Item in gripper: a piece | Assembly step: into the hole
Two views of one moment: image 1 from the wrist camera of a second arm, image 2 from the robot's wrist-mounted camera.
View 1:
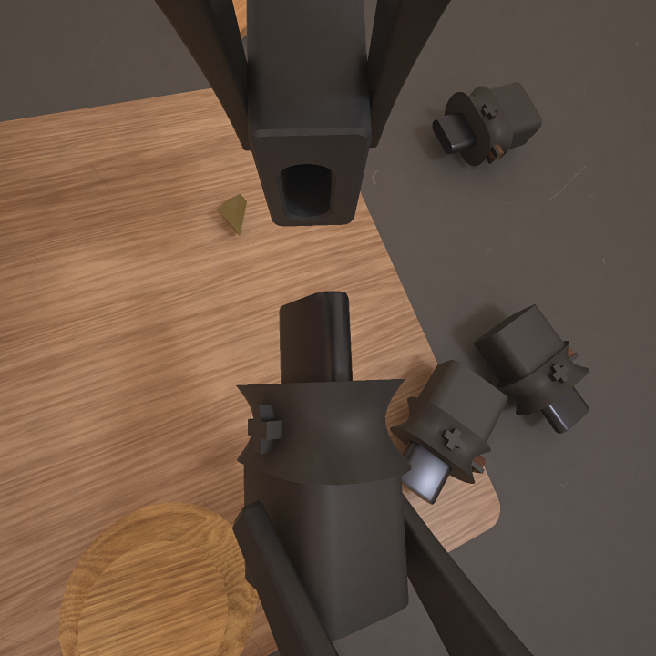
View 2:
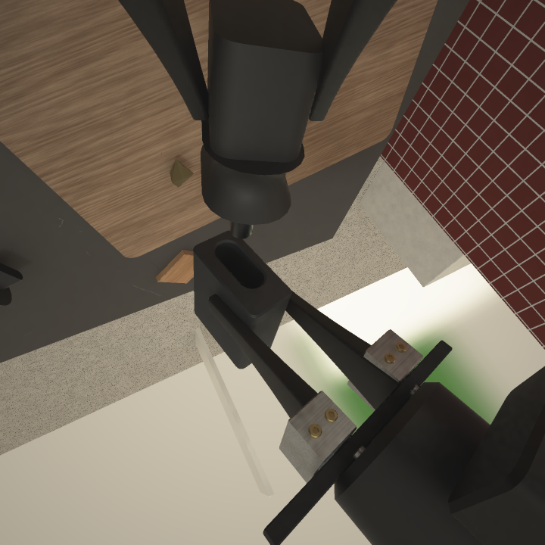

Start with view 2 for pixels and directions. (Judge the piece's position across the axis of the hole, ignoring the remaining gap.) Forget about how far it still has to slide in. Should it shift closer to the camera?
Yes
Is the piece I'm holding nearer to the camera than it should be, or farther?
It's farther than it should be.
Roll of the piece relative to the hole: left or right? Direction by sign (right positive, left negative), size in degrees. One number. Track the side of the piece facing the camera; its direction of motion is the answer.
-32
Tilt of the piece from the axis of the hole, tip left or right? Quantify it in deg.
0°
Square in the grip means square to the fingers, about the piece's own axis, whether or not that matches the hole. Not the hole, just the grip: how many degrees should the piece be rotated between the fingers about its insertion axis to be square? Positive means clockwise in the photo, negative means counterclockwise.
7°
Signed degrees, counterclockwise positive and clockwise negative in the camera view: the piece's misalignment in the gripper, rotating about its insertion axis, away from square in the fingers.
7°
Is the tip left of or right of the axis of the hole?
Left
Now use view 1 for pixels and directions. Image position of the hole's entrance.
[307, 196]
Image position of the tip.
[311, 301]
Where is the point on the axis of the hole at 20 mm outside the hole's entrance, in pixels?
[310, 271]
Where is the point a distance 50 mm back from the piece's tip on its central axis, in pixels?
[318, 498]
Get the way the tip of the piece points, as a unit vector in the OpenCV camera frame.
[-0.04, -0.99, 0.13]
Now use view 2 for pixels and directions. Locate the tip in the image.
[239, 216]
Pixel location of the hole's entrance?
[239, 263]
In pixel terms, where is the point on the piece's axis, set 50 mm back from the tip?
[254, 95]
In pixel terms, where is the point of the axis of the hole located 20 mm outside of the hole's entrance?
[243, 234]
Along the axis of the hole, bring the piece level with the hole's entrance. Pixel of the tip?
[233, 256]
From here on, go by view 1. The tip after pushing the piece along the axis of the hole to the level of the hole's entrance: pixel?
[308, 204]
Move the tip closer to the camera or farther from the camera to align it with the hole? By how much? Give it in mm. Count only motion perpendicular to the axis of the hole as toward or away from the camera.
Closer, 4.5 mm
